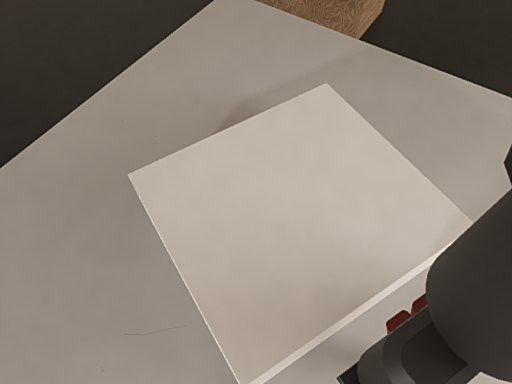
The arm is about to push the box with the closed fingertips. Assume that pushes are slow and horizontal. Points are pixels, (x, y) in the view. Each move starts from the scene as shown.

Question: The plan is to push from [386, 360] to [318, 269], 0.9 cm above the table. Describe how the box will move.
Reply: It slides along with almost no turn.

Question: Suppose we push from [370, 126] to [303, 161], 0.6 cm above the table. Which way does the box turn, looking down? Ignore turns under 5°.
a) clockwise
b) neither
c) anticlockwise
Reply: c

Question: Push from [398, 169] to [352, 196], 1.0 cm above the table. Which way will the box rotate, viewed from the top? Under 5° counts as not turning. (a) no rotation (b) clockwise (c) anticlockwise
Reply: a
